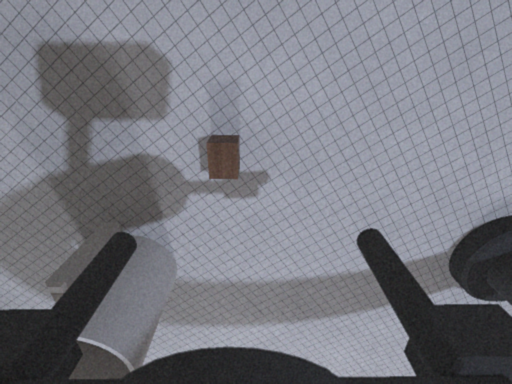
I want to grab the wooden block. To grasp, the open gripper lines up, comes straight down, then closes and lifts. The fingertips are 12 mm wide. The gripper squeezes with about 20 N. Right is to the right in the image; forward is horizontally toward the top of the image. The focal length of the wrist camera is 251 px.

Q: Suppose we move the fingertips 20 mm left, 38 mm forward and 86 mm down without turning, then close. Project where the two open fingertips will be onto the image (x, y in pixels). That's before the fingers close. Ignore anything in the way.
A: (149, 118) and (291, 115)

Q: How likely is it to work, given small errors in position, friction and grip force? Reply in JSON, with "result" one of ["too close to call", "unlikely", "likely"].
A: {"result": "unlikely"}
